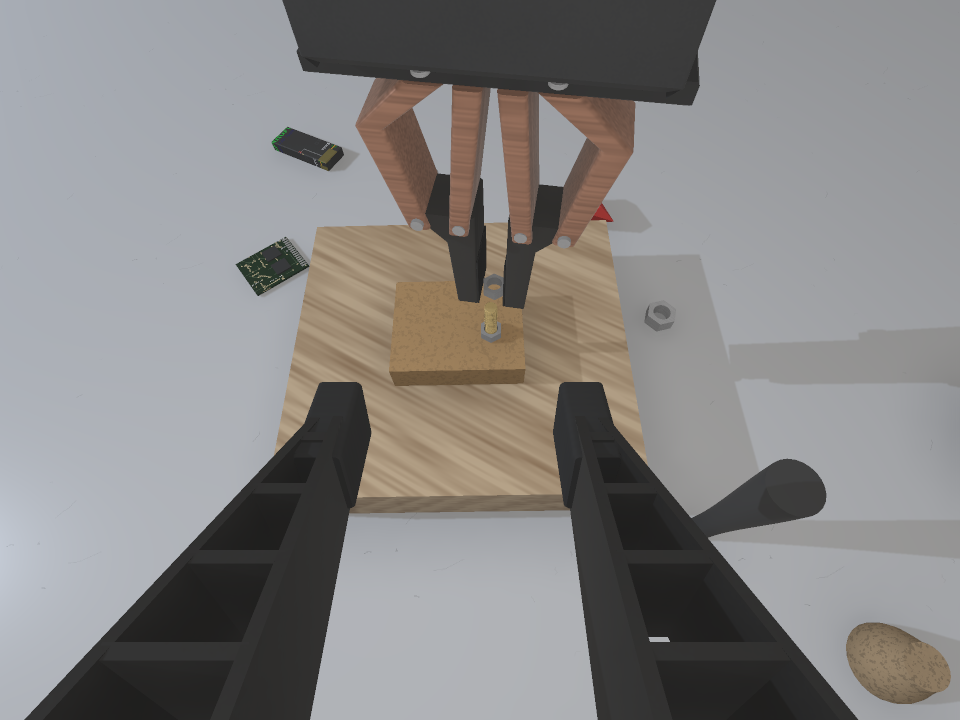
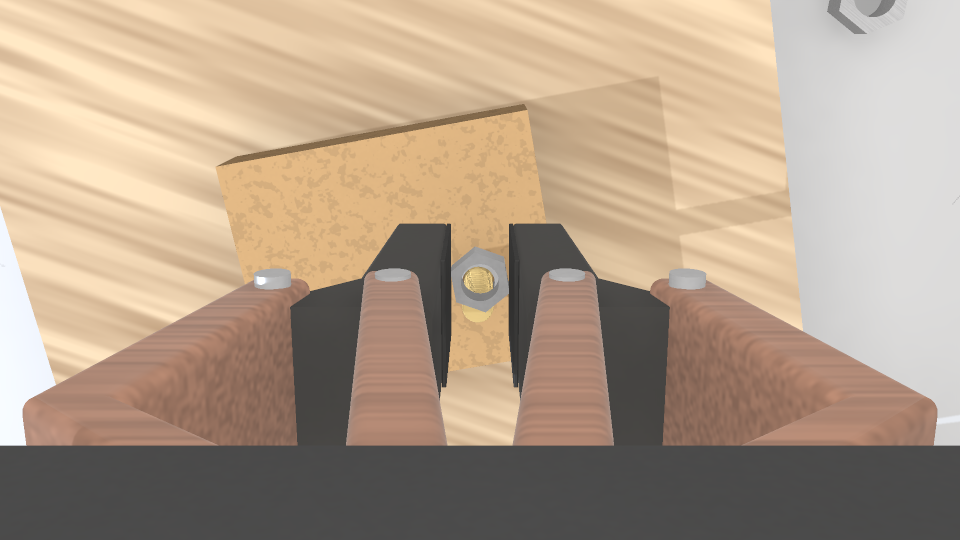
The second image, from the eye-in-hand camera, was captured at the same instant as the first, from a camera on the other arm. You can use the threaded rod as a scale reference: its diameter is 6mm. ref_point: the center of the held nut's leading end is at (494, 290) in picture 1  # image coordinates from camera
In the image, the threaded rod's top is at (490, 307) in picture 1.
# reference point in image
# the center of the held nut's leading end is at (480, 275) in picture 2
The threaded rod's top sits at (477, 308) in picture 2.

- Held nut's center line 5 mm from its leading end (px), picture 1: (494, 283)
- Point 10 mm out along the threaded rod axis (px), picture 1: (490, 294)
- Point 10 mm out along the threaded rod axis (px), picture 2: (477, 324)
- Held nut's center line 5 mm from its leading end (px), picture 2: (480, 282)
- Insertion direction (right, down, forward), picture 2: [0.00, -0.25, 0.97]
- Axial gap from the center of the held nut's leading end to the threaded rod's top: 3.1 mm
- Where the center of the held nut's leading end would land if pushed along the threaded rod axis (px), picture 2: (480, 271)
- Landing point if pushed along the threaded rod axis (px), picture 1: (494, 294)
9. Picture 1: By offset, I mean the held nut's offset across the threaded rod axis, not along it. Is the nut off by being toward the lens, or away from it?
Away from the lens, 6.9 mm.
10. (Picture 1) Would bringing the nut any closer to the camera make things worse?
No
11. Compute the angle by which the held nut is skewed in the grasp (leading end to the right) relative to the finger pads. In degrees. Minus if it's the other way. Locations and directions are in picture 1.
1
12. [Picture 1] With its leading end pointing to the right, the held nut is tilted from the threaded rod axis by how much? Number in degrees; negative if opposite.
0
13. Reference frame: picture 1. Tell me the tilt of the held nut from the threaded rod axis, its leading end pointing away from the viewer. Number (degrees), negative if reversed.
0
